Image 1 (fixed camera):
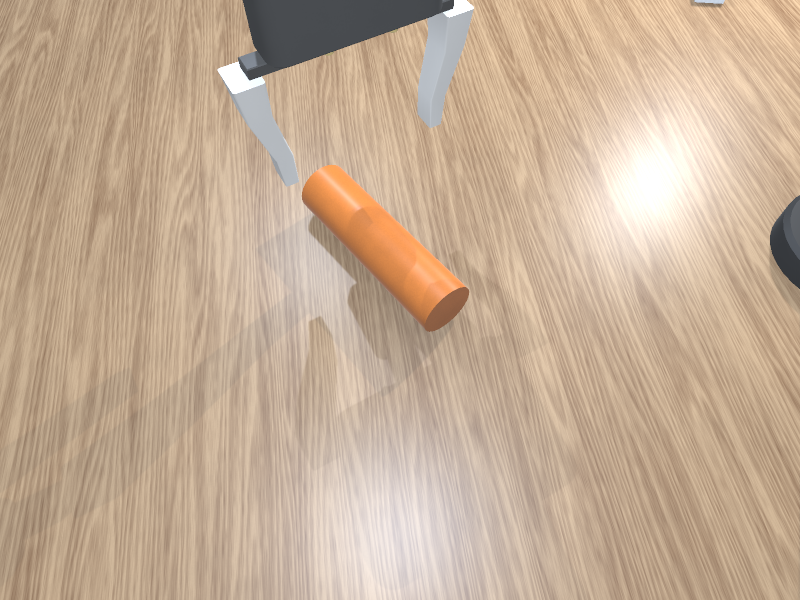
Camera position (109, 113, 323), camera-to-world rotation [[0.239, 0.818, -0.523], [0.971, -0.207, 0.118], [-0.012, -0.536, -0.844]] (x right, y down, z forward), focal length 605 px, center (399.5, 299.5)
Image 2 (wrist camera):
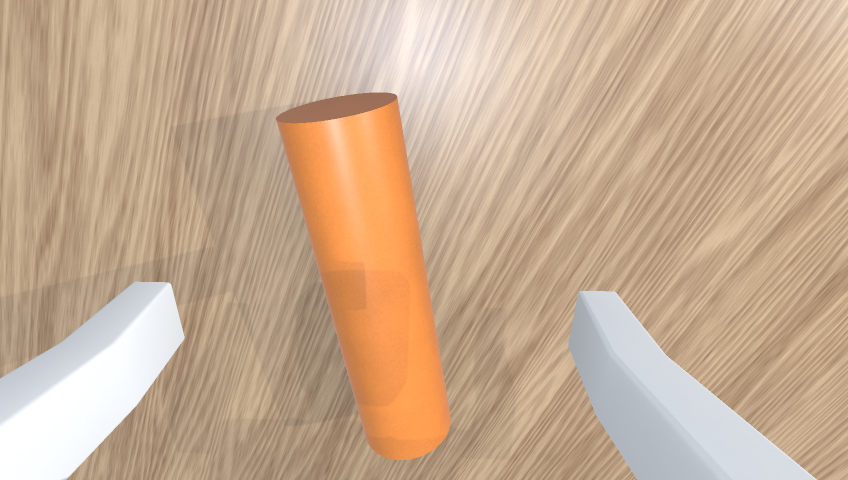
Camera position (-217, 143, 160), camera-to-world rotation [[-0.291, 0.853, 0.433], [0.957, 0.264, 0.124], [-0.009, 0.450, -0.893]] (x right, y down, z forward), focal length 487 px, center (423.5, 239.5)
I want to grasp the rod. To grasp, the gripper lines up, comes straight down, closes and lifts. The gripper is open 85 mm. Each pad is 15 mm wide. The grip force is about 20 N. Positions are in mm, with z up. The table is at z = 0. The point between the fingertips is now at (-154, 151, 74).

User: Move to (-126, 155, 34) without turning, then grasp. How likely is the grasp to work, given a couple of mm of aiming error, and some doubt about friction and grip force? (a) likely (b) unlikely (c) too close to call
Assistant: b

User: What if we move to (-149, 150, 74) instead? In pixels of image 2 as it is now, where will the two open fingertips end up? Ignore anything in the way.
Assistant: (173, 329) and (560, 337)

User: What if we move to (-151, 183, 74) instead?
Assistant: (320, 359) and (694, 367)
